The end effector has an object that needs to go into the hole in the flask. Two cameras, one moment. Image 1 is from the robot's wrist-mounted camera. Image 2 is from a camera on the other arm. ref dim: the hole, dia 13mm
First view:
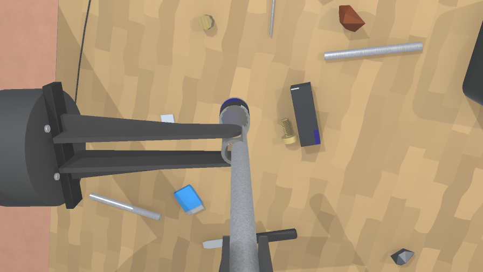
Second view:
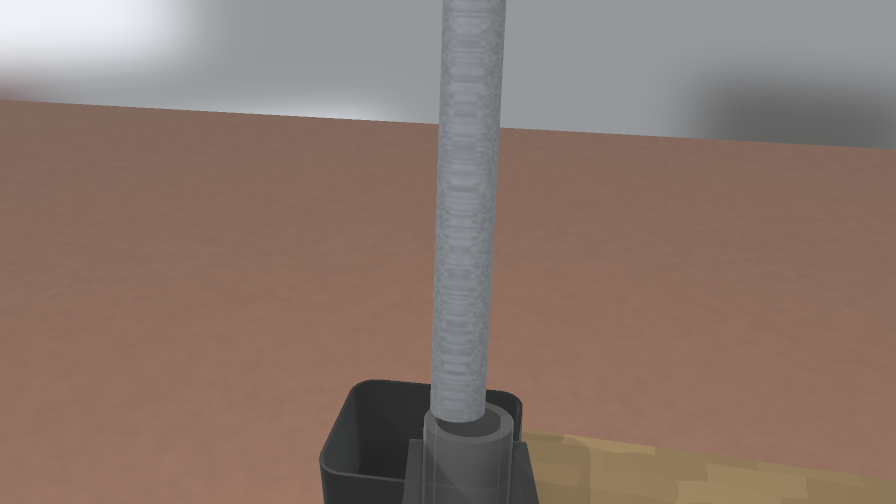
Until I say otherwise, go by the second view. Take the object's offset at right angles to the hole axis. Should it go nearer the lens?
Yes
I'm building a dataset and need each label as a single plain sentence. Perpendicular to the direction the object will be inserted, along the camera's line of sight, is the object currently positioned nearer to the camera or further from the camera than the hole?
It is positioned further from the camera.
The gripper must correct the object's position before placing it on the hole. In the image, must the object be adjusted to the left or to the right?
To the right
